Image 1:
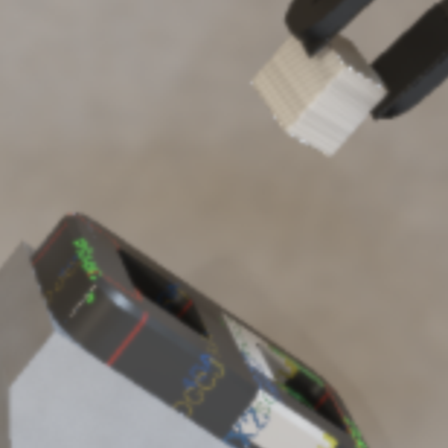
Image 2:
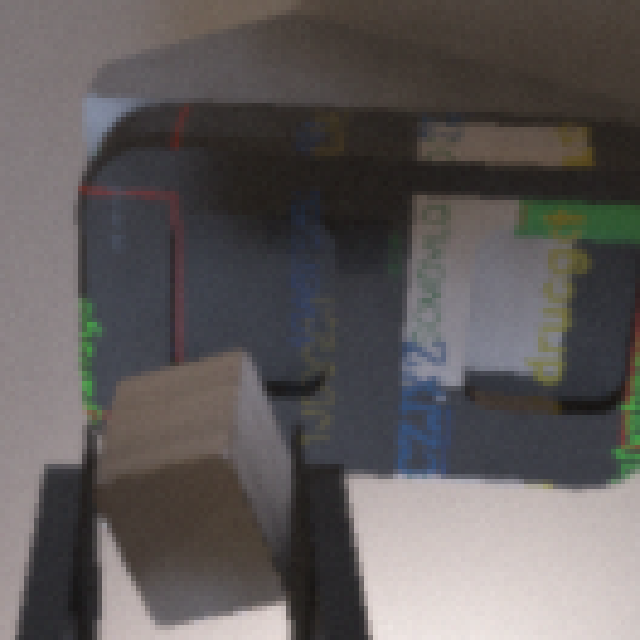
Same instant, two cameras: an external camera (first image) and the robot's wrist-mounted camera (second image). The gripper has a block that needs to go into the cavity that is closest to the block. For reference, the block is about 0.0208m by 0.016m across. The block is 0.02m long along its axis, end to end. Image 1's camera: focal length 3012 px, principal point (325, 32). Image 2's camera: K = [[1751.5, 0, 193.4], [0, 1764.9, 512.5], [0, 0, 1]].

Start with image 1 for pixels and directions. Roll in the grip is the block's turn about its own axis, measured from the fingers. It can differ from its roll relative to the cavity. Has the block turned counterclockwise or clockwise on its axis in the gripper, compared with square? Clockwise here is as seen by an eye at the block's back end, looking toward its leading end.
counterclockwise
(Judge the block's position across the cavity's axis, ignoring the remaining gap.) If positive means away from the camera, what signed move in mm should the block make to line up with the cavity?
-5.0 mm
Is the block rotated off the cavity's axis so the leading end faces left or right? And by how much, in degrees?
left, 2°
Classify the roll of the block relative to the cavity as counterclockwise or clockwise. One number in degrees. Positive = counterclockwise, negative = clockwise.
+20
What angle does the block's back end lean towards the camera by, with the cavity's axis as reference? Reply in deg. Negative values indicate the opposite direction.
+5
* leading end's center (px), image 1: (290, 119)
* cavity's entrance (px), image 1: (162, 292)
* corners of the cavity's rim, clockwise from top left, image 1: (113, 243), (190, 295), (213, 344), (134, 290)
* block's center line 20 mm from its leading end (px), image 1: (347, 54)
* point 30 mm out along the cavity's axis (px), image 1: (245, 191)
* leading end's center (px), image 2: (211, 437)
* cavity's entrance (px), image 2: (249, 308)
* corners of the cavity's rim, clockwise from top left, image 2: (168, 210), (335, 218), (326, 401), (169, 391)
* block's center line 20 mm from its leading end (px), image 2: (190, 542)
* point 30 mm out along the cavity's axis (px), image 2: (228, 406)
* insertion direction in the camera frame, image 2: [0.12, -0.51, 0.85]
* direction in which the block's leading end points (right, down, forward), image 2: [0.12, -0.59, 0.80]
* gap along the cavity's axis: 48.4 mm
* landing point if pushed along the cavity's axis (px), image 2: (249, 271)
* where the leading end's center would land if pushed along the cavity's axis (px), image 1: (158, 283)
